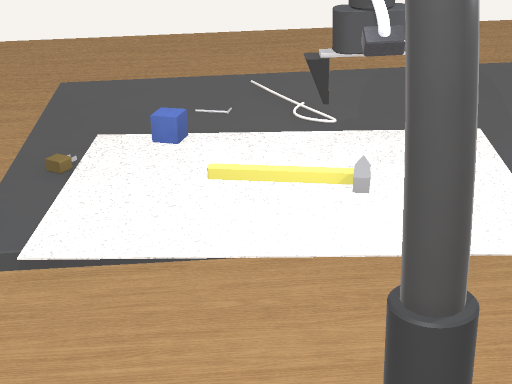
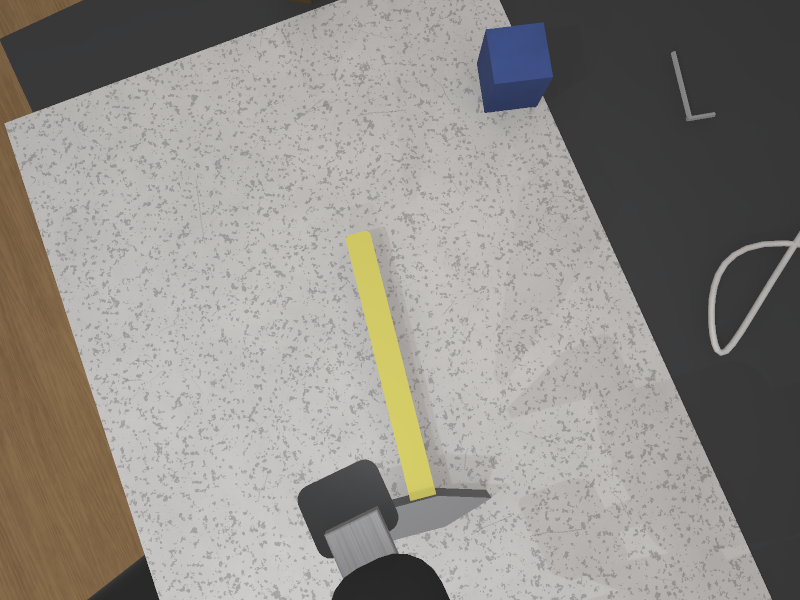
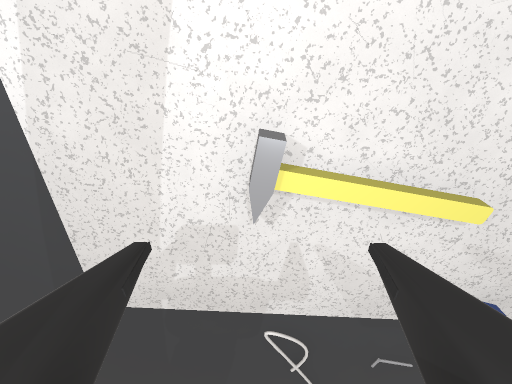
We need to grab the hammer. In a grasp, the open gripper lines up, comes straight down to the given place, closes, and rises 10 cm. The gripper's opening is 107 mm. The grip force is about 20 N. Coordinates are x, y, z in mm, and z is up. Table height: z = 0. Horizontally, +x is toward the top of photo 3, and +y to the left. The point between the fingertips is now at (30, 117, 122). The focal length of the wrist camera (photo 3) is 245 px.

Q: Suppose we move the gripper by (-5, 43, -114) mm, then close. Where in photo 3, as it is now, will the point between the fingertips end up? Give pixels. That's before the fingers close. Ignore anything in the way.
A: (212, 162)

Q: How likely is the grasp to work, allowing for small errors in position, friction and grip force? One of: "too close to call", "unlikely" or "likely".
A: unlikely
